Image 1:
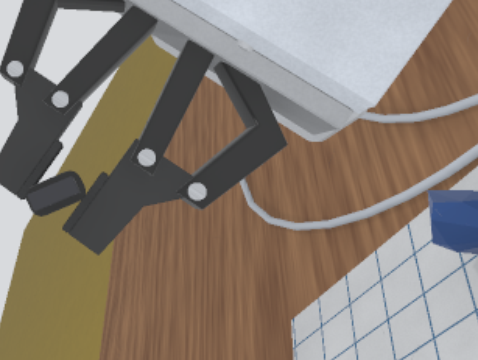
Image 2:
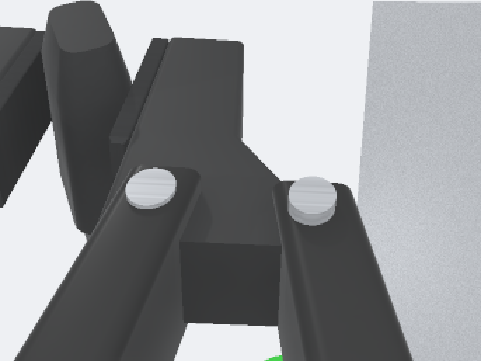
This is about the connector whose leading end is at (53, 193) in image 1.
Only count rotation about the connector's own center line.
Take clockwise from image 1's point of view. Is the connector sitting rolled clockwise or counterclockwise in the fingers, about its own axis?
Clockwise
